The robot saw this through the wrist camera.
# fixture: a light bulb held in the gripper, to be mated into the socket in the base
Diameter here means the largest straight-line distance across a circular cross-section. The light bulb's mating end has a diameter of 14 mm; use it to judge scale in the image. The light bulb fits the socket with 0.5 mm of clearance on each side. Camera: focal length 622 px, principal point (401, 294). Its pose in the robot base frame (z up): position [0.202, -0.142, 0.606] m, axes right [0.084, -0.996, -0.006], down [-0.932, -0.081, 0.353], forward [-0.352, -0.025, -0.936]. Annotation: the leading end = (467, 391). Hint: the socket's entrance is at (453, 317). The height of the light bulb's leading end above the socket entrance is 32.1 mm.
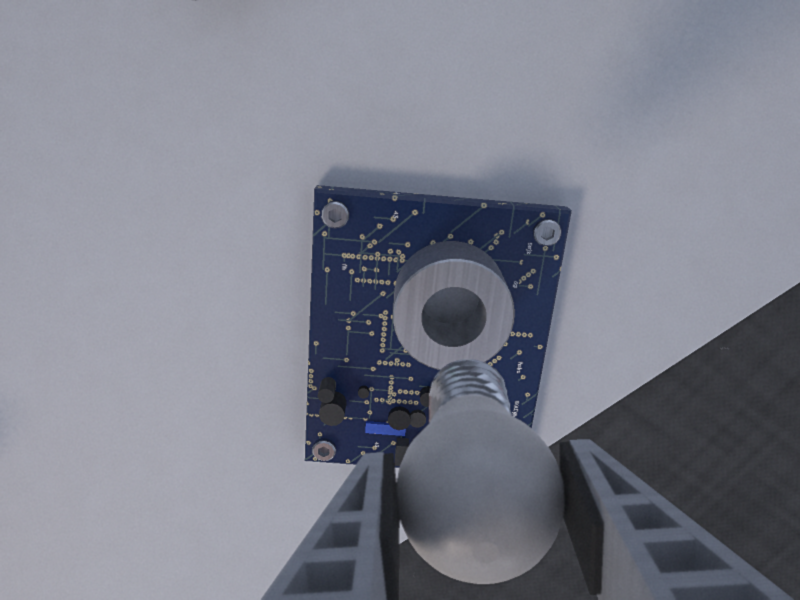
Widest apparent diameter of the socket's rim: 65 px
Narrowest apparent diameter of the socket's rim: 60 px
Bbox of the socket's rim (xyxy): [421, 286, 486, 347]
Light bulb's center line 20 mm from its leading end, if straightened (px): (479, 456)
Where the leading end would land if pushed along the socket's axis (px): (454, 321)

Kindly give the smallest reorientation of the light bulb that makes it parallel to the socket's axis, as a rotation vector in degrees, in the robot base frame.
[2, 0, 0]

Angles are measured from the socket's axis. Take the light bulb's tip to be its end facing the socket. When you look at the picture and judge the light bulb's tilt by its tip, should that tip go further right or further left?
The tip should go further left.

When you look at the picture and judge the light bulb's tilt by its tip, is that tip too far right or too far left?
The tip is too far right.

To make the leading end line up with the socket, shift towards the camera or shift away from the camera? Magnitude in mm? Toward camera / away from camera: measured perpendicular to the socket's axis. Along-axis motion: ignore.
1 mm towards

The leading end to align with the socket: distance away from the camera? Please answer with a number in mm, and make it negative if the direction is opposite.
-1

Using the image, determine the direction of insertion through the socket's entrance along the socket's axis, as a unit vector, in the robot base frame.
[0.00, 0.00, -1.00]
